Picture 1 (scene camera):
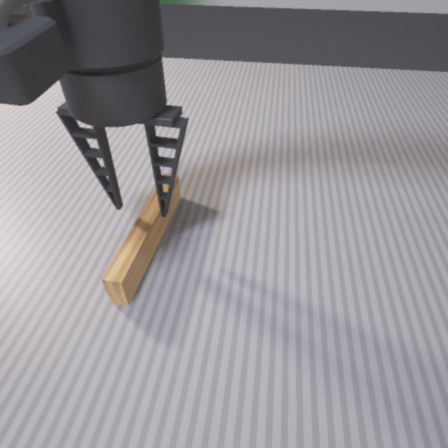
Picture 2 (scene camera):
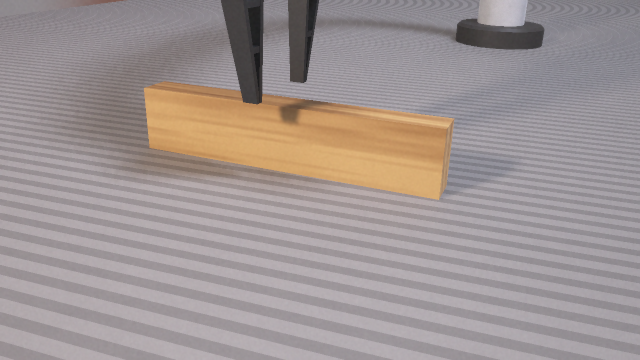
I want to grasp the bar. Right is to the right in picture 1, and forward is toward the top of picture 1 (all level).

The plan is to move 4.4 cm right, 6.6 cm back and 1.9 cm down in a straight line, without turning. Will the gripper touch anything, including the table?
Yes
